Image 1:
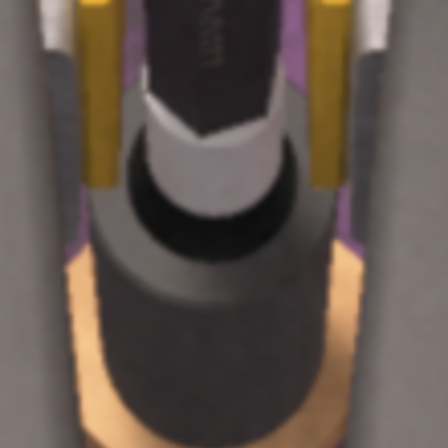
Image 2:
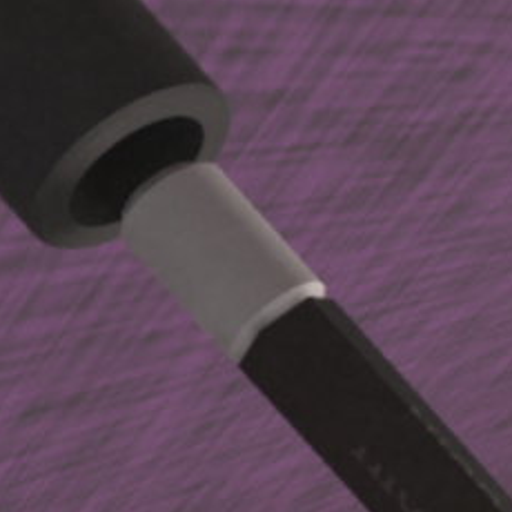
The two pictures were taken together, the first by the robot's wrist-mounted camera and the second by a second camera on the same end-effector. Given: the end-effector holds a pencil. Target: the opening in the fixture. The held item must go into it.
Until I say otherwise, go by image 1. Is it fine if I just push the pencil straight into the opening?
Yes. It's lined up and straight, so guide it straight in.
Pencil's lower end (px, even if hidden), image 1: (214, 153)
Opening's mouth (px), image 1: (212, 175)
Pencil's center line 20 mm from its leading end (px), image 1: (214, 31)
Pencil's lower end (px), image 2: (162, 194)
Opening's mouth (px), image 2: (138, 172)
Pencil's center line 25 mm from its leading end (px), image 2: (383, 440)
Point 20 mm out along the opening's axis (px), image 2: (317, 371)
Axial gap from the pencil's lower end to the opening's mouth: 2.1 mm
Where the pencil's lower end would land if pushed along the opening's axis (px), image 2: (143, 173)
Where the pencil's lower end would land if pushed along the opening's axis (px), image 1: (214, 164)
